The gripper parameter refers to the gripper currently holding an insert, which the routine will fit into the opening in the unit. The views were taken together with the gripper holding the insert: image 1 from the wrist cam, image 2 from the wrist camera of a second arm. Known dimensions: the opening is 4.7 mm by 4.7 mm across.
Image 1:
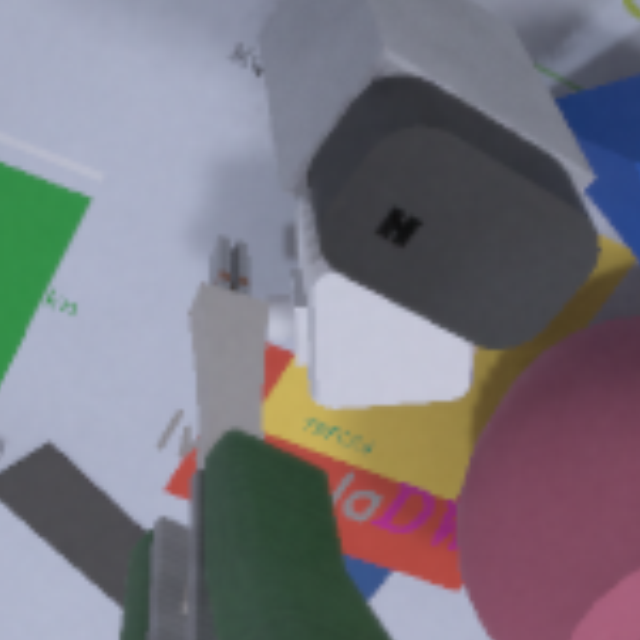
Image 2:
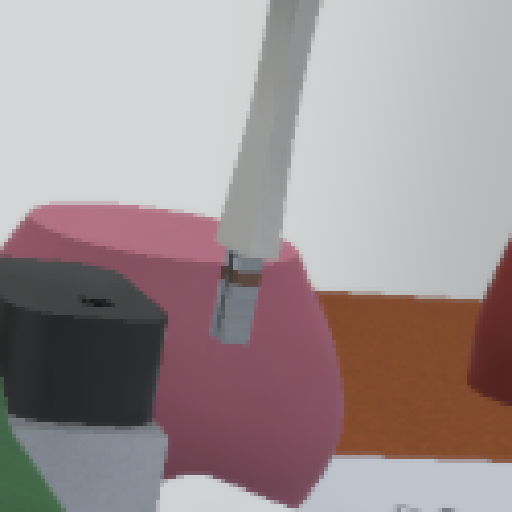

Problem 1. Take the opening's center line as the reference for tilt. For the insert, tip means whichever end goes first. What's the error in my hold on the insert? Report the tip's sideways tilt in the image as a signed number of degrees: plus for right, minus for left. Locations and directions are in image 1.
2°
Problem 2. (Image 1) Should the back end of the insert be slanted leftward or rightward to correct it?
It should be slanted rightward.
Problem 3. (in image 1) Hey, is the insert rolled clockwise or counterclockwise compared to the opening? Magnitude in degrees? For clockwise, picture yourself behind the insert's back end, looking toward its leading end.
Unclear from this view: somewhere between 17 degrees clockwise and 22 degrees counterclockwise. A closer look or another angle would help.
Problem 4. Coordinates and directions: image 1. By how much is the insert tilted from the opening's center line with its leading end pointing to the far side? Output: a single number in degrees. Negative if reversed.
0
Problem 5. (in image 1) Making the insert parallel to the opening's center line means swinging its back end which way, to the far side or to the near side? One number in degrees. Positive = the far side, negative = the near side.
0
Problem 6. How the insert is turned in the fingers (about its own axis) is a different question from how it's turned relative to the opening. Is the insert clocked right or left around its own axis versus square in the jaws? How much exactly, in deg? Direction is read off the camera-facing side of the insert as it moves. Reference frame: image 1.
Unclear from this view: somewhere between 39 degrees left and 0 degrees. I'd look again from closer, or from another side.
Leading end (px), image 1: (228, 250)
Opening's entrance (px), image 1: (398, 227)
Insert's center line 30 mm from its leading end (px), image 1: (230, 385)
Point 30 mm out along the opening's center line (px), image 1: (433, 356)
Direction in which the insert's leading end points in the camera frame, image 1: [0.00, -0.63, 0.77]
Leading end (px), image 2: (227, 340)
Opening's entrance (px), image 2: (96, 302)
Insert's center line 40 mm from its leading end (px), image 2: (281, 71)
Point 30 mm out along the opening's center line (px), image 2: (124, 111)
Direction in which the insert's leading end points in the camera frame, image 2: [-0.14, 0.97, 0.22]
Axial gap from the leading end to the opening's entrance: 0 mm
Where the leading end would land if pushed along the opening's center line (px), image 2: (227, 341)
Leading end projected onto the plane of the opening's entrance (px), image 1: (228, 250)
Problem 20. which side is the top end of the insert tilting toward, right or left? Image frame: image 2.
right
